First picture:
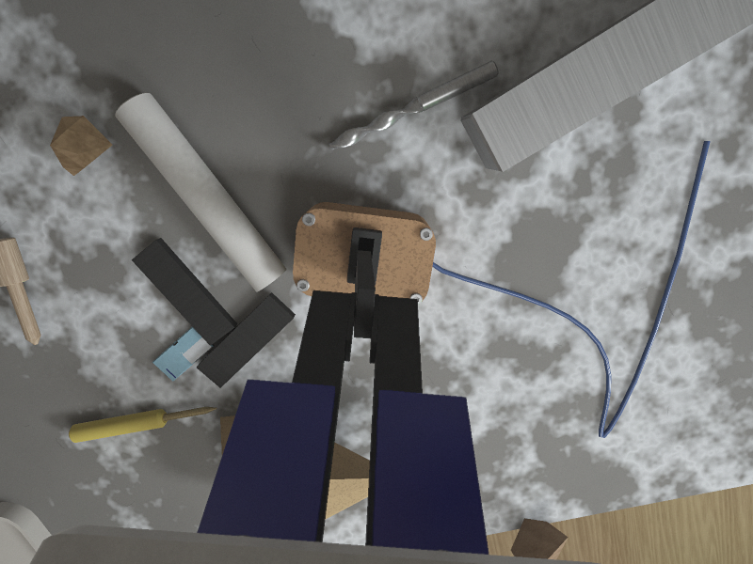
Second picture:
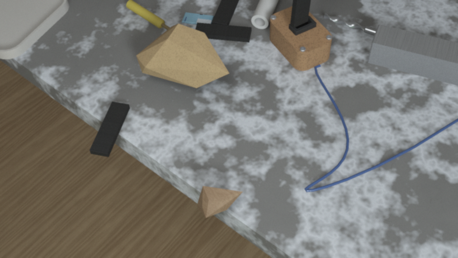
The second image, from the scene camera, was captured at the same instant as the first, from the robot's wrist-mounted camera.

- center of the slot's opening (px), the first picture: (364, 258)
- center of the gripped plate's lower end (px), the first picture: (362, 269)
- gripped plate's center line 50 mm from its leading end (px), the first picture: (364, 304)
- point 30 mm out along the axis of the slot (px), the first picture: (362, 275)
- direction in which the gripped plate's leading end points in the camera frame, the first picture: [-0.04, -0.27, 0.96]
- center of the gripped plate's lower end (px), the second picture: (298, 23)
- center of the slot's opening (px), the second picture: (302, 23)
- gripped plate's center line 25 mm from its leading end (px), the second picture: (301, 4)
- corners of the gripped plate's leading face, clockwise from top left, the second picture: (290, 24), (304, 18), (307, 21), (293, 28)
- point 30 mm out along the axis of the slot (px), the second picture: (304, 0)
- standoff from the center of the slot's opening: 3 mm
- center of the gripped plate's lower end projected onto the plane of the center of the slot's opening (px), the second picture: (298, 25)
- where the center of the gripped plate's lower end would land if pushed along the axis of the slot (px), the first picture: (362, 268)

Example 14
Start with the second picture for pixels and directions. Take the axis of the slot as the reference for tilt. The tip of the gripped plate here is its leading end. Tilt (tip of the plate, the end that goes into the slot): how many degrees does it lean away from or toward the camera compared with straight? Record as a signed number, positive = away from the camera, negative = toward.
2°

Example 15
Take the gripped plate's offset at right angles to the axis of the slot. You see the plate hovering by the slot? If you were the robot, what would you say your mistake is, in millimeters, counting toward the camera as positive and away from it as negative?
+3 mm

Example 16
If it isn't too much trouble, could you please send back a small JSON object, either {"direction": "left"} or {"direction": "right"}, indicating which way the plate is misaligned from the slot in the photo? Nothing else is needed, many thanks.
{"direction": "left"}

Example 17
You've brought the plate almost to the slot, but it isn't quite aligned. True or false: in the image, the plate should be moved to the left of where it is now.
False
